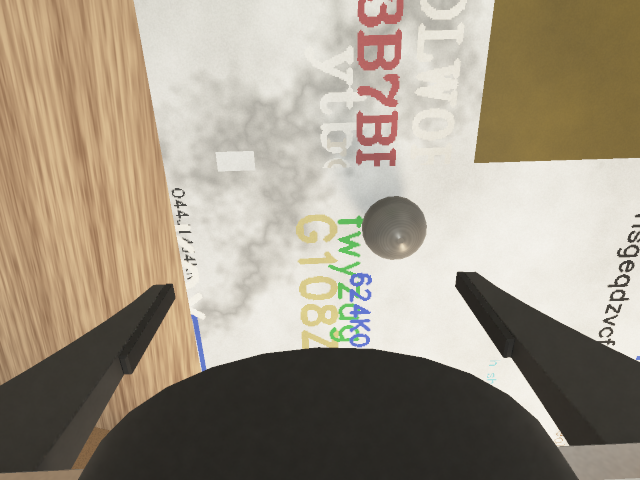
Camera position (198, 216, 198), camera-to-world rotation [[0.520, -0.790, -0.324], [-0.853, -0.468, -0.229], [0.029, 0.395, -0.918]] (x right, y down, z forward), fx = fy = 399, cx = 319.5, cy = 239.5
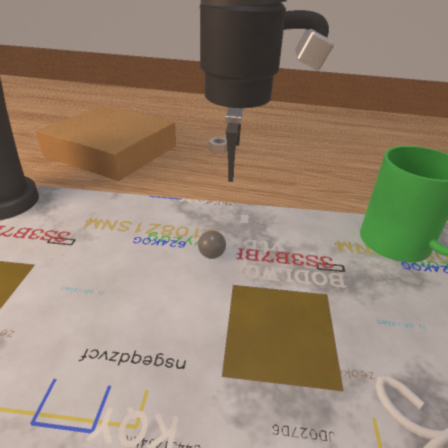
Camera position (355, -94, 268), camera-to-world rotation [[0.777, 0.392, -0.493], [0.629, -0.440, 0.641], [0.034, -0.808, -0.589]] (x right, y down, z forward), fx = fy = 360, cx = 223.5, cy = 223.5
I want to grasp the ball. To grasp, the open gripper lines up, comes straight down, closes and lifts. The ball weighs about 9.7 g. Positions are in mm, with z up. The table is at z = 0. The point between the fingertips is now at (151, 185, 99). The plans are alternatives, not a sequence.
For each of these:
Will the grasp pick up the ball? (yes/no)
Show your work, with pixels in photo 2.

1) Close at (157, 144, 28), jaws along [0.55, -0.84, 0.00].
Open fingertips: (206, 259) and (216, 214)
Their height above the table: 28 mm
Way in: clear.
The fingers overlap it by 4 mm from their tips.
They meet a corner or a slope.
That's too steep for friction to hold.
Answer: no

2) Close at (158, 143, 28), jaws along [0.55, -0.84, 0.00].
Open fingertips: (207, 260) and (217, 214)
Their height above the table: 28 mm
Way in: clear.
The fingers overlap it by 4 mm from their tips.
They meet a corner or a slope.
That's too steep for friction to hold.
Answer: no
